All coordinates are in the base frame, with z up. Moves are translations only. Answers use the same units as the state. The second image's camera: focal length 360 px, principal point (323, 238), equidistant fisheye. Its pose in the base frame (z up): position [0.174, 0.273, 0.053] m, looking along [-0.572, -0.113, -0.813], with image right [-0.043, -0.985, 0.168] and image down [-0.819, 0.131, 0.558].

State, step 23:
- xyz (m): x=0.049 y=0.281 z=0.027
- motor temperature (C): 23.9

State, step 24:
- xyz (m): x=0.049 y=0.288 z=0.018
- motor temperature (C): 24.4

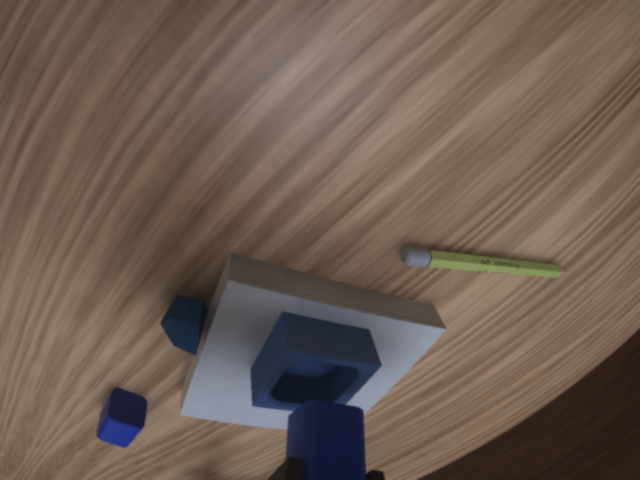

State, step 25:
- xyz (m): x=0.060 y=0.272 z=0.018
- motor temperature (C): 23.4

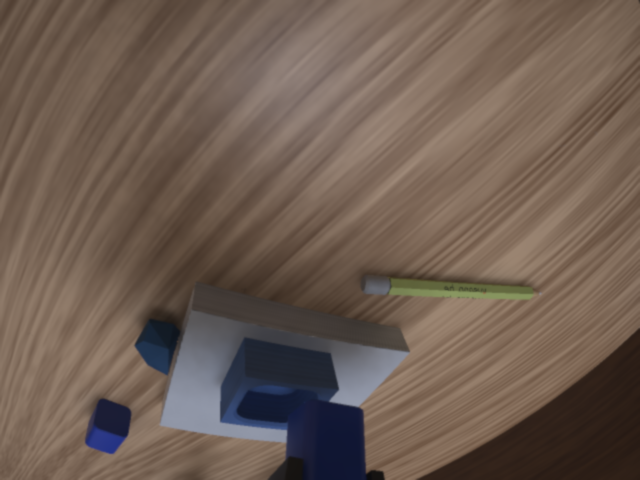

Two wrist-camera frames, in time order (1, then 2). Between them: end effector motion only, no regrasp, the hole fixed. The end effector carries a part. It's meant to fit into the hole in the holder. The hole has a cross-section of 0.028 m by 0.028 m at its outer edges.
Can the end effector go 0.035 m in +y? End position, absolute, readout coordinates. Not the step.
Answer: x=0.060 y=0.307 z=0.018
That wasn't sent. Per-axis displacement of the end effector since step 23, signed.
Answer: x=0.011 y=-0.009 z=-0.009
